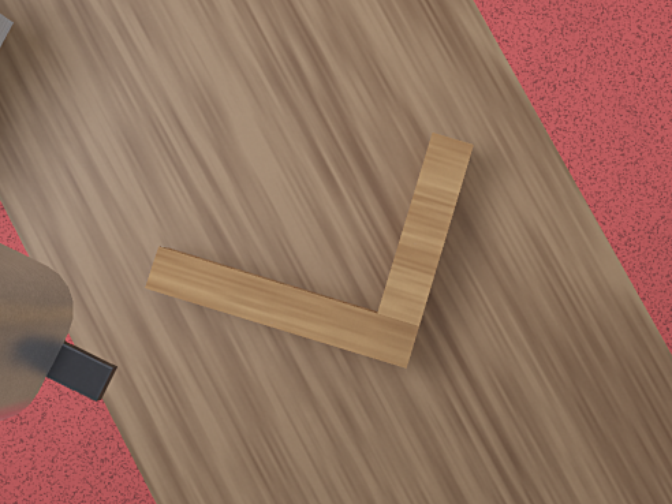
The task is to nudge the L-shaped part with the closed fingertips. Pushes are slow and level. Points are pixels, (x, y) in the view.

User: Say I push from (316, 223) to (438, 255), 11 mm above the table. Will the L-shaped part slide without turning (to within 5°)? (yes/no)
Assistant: no

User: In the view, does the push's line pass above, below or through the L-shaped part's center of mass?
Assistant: Above it

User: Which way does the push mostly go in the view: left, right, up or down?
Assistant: right
